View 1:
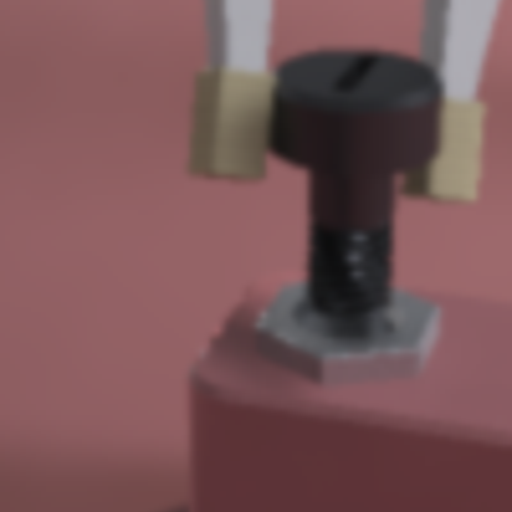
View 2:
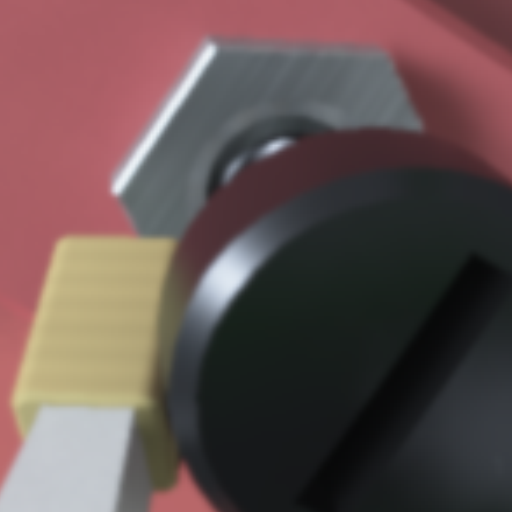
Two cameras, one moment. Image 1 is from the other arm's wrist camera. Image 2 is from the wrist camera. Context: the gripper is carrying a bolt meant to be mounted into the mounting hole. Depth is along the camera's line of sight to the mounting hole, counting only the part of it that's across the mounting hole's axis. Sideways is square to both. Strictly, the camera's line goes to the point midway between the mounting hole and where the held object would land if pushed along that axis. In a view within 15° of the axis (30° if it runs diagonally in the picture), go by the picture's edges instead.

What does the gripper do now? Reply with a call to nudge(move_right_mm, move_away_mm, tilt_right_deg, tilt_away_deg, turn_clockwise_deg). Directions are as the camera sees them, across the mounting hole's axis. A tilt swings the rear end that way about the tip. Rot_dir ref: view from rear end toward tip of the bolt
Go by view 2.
nudge(-0.1, -0.1, 0, 0, 0)
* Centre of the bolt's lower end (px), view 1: (348, 303)
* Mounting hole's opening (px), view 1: (348, 314)
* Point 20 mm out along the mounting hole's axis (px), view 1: (352, 212)
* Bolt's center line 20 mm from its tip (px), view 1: (351, 200)
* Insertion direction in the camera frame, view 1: [-0.07, 0.88, 0.47]
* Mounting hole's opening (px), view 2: (290, 200)
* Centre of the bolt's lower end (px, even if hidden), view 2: (295, 206)
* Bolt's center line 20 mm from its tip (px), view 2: (335, 275)
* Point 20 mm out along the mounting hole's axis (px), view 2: (327, 267)
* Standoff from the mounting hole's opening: 2.2 mm
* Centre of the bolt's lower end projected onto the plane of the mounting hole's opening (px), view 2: (292, 200)
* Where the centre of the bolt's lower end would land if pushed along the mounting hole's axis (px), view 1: (348, 314)
